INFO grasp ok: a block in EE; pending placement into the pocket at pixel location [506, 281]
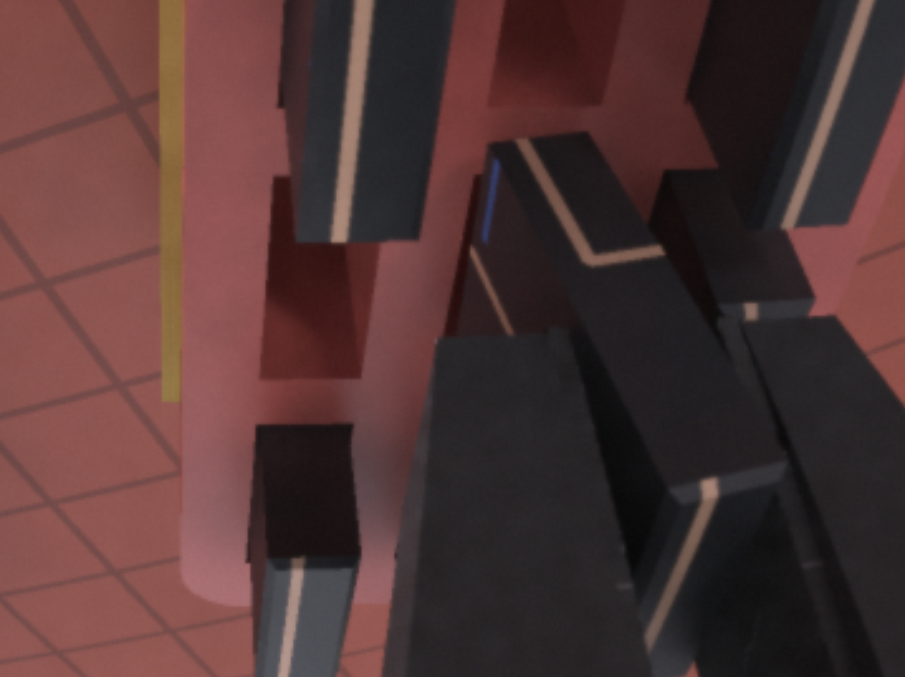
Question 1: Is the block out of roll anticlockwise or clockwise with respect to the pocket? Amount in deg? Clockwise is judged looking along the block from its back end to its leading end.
0.3° anticlockwise

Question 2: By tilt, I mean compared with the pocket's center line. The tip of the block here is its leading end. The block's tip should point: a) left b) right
b

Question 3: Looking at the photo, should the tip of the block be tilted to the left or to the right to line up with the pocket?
To the right.

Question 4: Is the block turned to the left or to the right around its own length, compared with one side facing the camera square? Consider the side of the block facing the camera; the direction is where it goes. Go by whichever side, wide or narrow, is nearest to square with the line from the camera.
Right

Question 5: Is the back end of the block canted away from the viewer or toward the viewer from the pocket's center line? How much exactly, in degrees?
0.8° toward

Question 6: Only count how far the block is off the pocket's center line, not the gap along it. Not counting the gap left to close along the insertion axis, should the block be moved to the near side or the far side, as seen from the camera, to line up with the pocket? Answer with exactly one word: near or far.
far

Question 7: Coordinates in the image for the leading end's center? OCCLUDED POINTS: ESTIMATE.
(513, 248)

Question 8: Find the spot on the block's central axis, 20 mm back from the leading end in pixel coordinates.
(612, 448)

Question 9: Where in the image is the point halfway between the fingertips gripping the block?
(611, 410)

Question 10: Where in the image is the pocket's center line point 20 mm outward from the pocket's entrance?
(553, 492)

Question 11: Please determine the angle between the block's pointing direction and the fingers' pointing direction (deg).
9.2

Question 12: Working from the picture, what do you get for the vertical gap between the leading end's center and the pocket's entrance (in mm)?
1

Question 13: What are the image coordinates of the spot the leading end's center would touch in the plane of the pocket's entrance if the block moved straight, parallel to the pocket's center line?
(509, 234)
